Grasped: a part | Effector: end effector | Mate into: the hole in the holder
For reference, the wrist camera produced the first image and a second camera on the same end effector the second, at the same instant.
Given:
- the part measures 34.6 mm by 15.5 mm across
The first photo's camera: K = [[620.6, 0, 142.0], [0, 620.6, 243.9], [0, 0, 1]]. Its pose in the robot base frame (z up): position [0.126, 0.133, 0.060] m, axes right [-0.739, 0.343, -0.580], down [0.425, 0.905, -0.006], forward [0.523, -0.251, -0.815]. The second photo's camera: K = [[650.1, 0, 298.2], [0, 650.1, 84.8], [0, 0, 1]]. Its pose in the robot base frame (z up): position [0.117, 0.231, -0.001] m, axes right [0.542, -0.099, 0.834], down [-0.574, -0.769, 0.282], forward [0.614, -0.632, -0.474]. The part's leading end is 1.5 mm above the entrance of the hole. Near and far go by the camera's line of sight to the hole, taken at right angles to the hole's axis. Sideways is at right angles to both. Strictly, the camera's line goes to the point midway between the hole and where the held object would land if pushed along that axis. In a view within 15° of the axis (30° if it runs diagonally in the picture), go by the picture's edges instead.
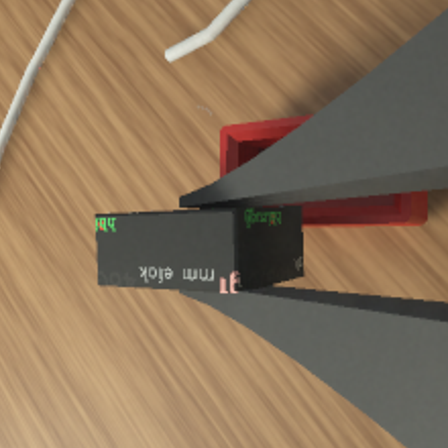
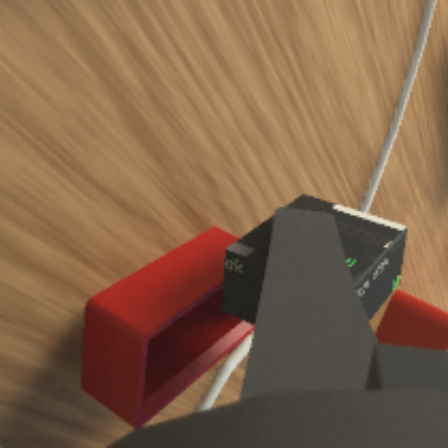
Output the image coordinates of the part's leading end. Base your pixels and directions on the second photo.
(264, 246)

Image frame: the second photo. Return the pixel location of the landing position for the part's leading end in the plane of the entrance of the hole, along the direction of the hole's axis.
(259, 244)

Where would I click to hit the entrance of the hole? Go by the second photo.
(207, 332)

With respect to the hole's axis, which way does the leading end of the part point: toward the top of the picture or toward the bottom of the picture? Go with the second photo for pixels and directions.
Down

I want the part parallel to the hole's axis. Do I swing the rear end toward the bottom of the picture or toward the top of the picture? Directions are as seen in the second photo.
Down

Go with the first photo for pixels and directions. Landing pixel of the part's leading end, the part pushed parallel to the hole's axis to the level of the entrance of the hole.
(237, 240)

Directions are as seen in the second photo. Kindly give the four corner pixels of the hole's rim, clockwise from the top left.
(154, 343), (257, 268), (249, 323), (148, 407)

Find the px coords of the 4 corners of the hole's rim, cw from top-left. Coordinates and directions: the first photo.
(234, 140), (391, 123), (391, 204), (233, 210)

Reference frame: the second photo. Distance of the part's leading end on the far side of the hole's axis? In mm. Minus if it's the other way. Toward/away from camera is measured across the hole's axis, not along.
2.6

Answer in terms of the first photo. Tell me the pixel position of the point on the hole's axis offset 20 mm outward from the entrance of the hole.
(269, 159)

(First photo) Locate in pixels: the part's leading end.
(234, 240)

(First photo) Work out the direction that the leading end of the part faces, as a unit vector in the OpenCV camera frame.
[0.62, -0.07, 0.78]

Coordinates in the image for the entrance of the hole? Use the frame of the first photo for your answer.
(306, 170)

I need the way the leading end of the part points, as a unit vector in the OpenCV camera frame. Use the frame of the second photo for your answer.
[-0.87, -0.20, 0.46]

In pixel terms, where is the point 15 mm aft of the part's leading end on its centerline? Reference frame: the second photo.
(318, 267)

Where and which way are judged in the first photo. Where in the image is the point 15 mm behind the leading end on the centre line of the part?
(199, 245)

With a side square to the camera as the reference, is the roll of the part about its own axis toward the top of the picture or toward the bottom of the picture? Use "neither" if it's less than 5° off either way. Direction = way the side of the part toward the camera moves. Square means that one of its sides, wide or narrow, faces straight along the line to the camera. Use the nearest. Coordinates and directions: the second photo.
Down

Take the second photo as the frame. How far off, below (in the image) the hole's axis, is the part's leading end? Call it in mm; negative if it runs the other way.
-22.9

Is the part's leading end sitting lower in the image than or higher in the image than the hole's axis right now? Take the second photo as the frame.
Higher

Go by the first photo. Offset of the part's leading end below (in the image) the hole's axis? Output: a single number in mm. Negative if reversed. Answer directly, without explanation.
18.1

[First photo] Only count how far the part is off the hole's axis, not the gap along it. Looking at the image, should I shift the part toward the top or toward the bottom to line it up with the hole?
Shift it toward the top of the image.
